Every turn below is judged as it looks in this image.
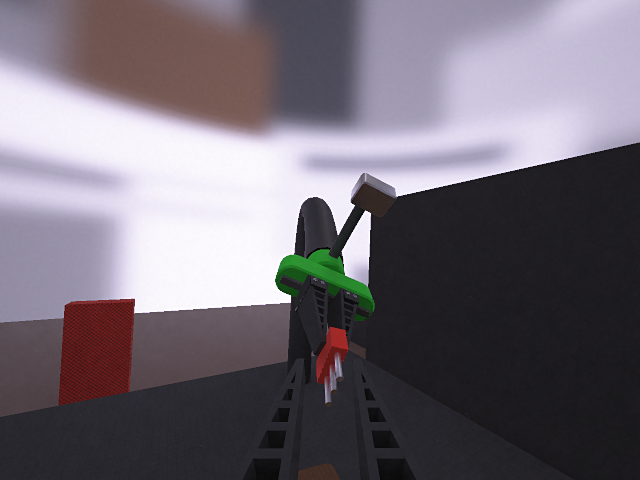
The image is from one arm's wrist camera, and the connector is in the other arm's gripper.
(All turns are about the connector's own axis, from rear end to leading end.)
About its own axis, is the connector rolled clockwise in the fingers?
no

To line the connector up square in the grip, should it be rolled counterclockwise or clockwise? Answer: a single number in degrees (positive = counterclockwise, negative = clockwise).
-8.7
